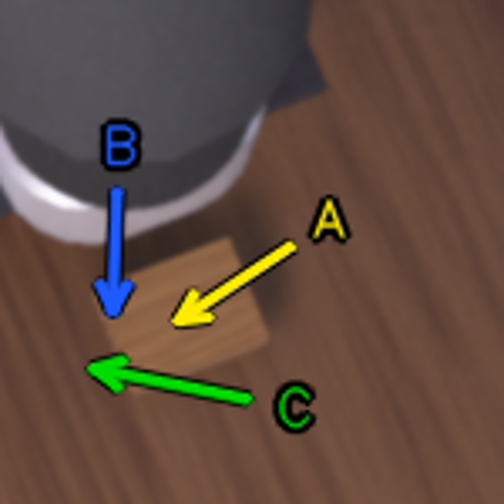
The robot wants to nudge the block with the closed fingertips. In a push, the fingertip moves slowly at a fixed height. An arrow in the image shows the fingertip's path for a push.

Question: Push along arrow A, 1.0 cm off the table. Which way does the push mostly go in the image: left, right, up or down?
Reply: left

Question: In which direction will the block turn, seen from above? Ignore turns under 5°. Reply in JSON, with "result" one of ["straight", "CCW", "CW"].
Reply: {"result": "straight"}
